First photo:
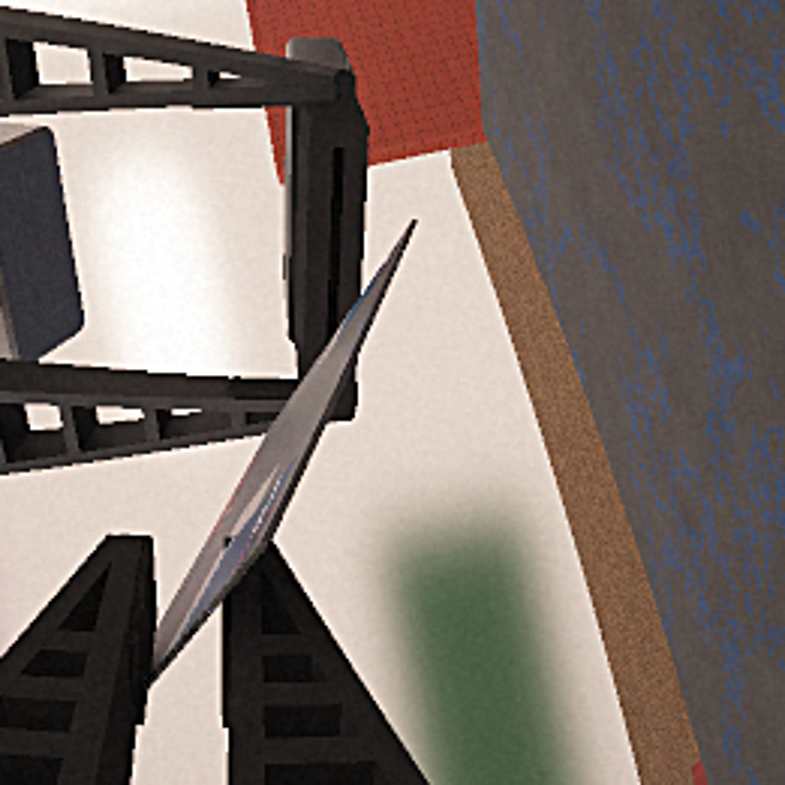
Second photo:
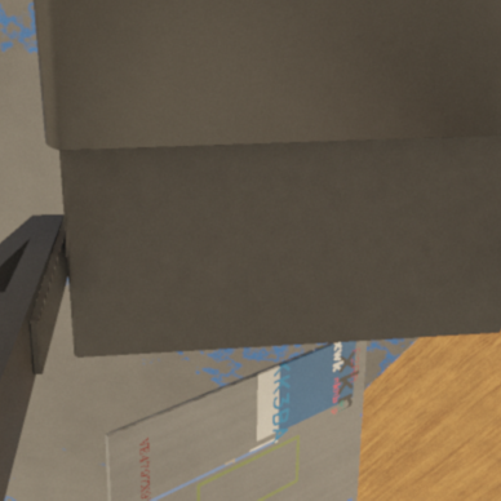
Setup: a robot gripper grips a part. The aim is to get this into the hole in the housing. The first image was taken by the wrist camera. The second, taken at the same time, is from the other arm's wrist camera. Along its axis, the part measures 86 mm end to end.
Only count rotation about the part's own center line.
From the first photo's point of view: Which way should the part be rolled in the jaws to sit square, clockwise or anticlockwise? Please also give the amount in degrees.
28° anticlockwise
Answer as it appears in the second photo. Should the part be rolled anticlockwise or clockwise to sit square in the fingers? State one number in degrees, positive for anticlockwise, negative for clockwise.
-28
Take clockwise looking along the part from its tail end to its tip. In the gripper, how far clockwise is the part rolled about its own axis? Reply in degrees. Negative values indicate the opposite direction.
+28
